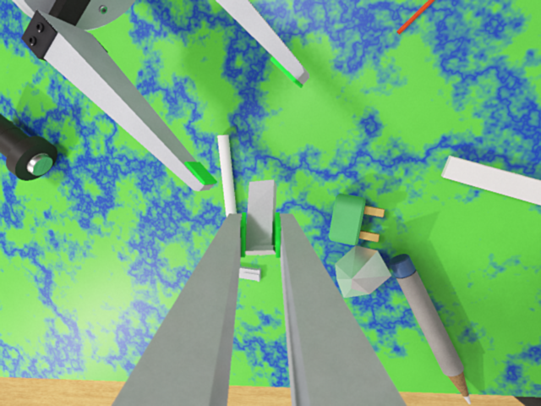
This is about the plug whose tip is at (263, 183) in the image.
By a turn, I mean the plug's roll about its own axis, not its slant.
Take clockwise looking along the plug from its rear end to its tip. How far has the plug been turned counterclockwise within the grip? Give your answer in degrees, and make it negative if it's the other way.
17
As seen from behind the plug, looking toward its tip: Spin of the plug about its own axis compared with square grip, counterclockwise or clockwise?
counterclockwise
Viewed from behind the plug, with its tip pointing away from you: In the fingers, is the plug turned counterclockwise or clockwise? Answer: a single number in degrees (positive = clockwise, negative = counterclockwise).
-17
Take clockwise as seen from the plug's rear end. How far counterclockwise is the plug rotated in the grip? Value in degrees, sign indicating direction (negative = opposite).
17
